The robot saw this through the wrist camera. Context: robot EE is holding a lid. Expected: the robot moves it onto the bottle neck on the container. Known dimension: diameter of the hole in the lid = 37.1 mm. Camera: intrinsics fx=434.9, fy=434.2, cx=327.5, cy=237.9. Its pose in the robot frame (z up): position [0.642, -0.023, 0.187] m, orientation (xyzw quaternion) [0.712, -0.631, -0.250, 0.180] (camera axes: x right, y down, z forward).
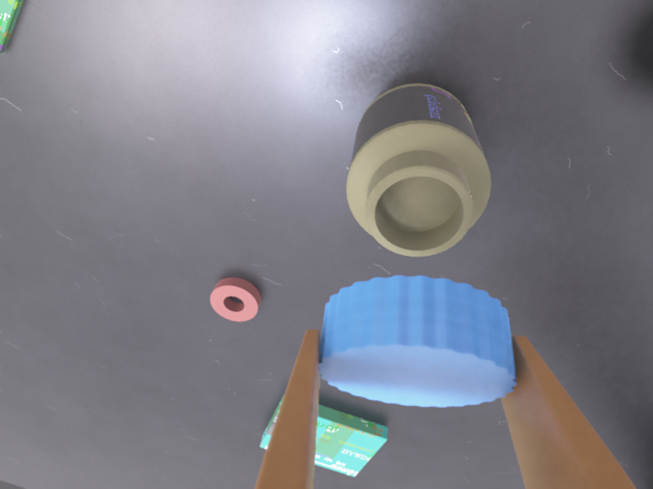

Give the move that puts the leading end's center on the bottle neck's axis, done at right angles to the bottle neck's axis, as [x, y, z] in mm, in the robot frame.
[-0.8, -3.4, 0.0]
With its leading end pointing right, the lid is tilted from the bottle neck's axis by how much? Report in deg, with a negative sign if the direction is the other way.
3
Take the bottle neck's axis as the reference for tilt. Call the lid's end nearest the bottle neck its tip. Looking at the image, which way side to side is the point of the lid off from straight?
Right
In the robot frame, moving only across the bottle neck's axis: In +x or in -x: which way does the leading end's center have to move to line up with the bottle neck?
-x
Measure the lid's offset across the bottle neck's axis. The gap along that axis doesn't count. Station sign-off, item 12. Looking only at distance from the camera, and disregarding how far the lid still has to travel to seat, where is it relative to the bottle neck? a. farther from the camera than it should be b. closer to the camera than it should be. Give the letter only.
b
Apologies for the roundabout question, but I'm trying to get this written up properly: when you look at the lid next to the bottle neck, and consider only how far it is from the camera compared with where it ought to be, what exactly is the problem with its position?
It's too close to the camera
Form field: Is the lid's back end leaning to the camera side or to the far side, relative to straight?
The back end leans 20° to the far side.
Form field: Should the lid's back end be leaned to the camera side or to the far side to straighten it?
The back end should be leaned 20° to the camera side.
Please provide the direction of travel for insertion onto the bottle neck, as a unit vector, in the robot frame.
[0.00, 0.00, -1.00]
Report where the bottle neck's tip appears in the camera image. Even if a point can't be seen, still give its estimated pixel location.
(418, 215)
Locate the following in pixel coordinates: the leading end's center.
(413, 319)
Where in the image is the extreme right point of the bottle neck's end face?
(471, 212)
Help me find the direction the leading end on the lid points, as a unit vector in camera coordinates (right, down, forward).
[0.12, -0.82, 0.56]
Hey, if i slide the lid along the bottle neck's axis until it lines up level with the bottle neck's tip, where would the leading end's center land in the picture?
(408, 212)
